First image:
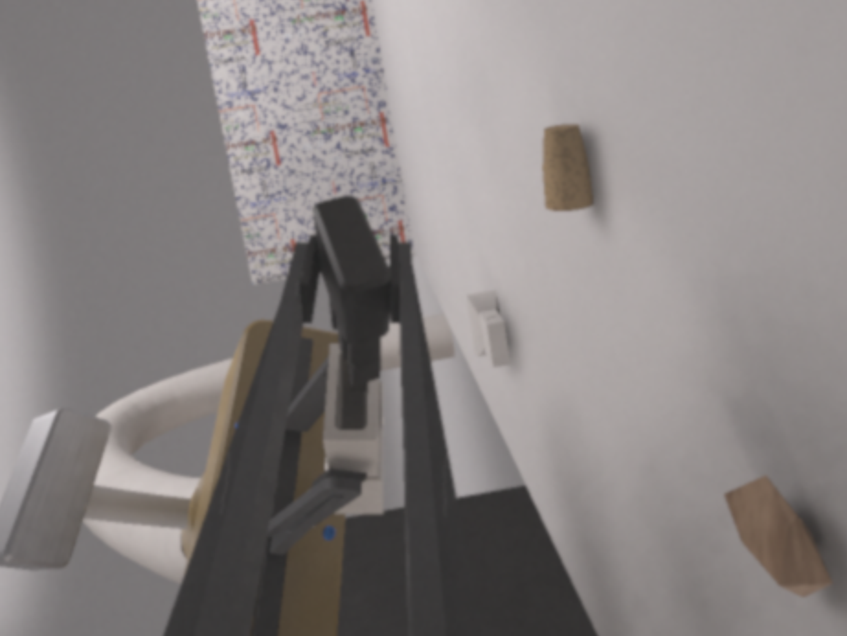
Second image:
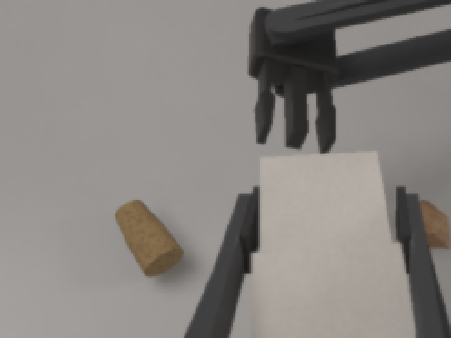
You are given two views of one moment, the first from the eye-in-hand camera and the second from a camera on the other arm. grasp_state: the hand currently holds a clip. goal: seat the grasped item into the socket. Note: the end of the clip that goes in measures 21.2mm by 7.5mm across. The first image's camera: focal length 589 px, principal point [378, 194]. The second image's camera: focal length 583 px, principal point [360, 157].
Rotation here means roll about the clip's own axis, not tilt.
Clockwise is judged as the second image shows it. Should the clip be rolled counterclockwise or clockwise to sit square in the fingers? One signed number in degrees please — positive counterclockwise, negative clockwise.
19.8
